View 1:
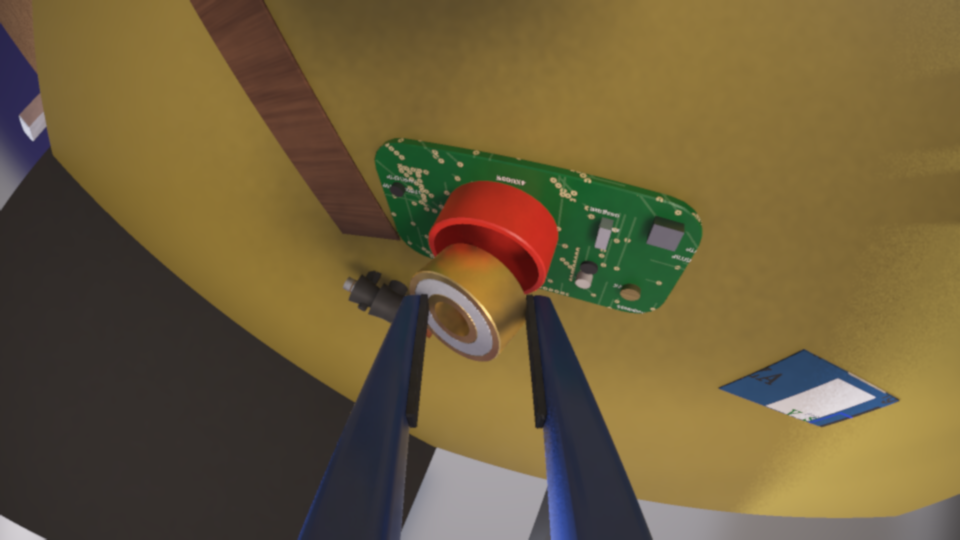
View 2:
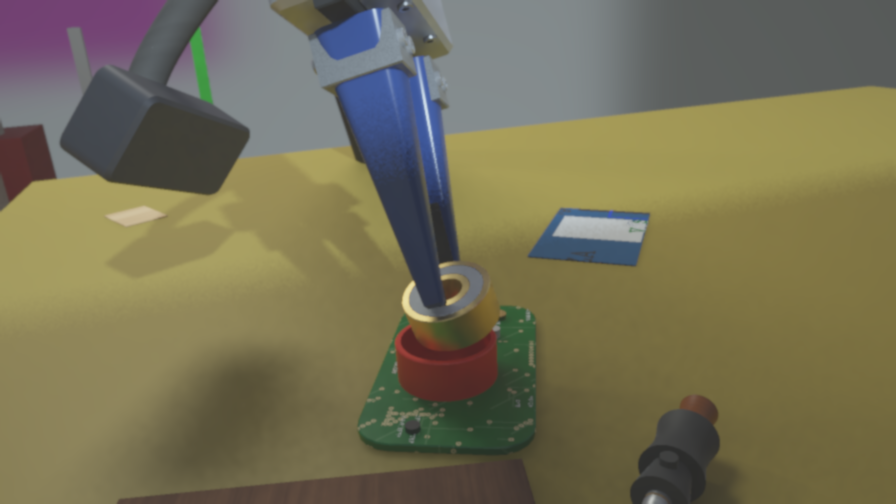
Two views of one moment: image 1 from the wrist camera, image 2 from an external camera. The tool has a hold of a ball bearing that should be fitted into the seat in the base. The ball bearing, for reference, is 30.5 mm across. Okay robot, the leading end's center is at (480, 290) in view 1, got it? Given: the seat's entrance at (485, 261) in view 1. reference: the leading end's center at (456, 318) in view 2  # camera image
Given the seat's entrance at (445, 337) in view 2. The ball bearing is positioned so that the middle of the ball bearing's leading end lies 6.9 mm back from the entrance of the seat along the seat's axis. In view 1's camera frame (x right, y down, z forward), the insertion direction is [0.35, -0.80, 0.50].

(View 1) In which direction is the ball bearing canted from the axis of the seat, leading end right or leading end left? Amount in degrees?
right, 18°

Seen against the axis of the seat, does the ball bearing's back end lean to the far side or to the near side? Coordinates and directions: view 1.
near side

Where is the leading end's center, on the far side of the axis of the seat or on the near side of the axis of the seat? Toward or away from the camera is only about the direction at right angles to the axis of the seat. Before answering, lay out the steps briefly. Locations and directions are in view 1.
View 1: leading end at (480, 290), seat at (485, 261)
View 2: leading end at (456, 318), seat at (445, 337)
Let g be the gap along the axis, d the offset away from view 1's camera, and s the offset to the right in view 1
s ≈ 2.1 mm
In view 1 it looks 7.7 mm out along the axis: 0.86 g + 0.52 d - 0.01 s = 7.7
In view 2 it looks 4.1 mm across the axis (right is positive): 0.91 d + 0.41 s = 4.1
Solving: g = 6.8 mm, d = 3.6 mm
=> far side
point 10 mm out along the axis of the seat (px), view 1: (472, 291)
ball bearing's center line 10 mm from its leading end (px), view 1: (458, 312)
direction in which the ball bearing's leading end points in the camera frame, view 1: [0.59, -0.56, 0.58]
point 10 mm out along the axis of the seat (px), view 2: (444, 311)
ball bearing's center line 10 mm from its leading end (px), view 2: (448, 296)
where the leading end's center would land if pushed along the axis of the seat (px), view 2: (457, 336)
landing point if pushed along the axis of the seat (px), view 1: (489, 270)
